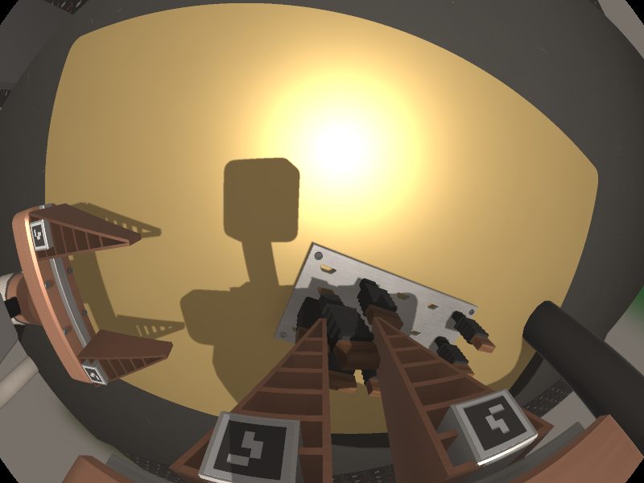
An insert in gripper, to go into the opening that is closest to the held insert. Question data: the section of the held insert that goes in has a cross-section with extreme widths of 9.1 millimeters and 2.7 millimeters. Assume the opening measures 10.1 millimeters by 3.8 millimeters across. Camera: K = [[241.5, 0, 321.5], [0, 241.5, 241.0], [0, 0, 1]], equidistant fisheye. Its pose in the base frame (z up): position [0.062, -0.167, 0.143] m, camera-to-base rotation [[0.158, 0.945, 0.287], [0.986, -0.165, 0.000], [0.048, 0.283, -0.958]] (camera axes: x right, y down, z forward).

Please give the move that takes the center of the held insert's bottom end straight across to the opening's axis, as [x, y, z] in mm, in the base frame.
[-2.0, 3.7, 0.0]
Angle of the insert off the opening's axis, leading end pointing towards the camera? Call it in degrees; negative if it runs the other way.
8
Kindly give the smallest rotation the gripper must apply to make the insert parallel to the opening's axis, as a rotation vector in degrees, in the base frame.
[12, -8, 0]
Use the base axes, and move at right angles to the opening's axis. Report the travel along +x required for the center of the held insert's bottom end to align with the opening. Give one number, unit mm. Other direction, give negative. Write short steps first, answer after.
Move right ≈ 3.6 mm, along [0.02, 1.00, 0.00]
Move farther from the camera ≈ -2.0 mm, along [1.00, -0.02, 0.00]
x: 3.6 × 0.02 + -2.0 × 1.0 = -1.9 mm
Final answer: -1.9
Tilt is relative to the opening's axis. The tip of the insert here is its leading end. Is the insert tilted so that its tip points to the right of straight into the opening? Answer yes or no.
no
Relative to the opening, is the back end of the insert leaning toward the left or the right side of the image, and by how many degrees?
Toward the right side, 12 degrees
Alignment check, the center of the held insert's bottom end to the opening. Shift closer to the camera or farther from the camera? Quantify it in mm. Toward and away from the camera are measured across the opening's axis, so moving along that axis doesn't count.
closer, 2.0 mm
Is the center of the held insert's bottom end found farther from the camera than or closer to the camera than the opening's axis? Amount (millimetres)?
farther, 2.0 mm
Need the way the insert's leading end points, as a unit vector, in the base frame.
[-0.14, -0.21, -0.97]
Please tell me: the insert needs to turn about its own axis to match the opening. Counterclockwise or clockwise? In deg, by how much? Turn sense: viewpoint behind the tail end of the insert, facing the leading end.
clockwise, 1°
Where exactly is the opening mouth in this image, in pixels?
(327, 269)
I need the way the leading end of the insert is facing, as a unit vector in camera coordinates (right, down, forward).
[-0.28, -0.37, 0.89]
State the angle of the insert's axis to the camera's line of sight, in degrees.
38°
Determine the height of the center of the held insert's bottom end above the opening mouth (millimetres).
21.3 mm
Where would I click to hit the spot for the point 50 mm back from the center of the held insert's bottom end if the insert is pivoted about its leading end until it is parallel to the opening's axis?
(331, 355)
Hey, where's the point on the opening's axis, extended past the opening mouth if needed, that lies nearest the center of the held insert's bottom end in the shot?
(330, 285)
